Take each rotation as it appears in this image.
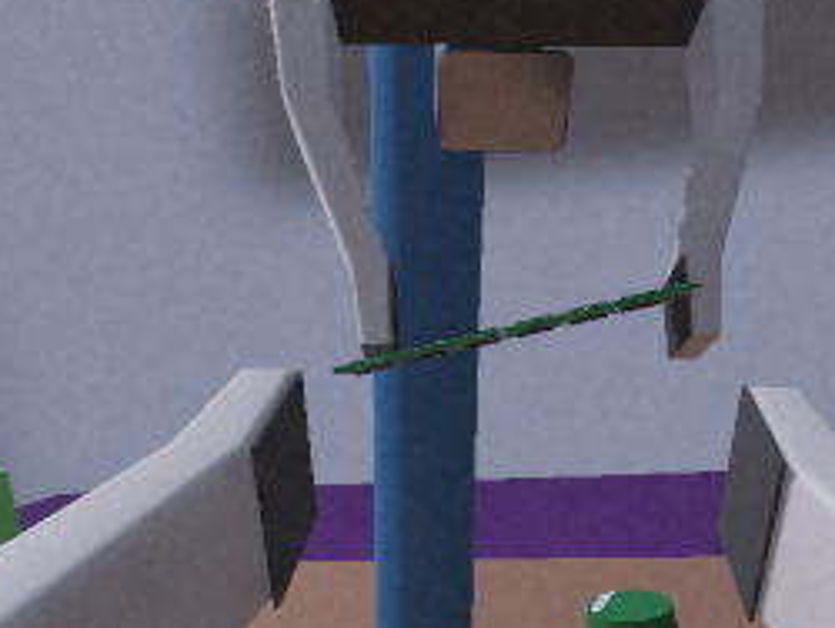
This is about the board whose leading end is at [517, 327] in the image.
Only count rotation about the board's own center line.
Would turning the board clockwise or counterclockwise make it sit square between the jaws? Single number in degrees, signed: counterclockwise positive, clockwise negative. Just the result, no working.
-11.3
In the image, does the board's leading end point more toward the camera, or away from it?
toward
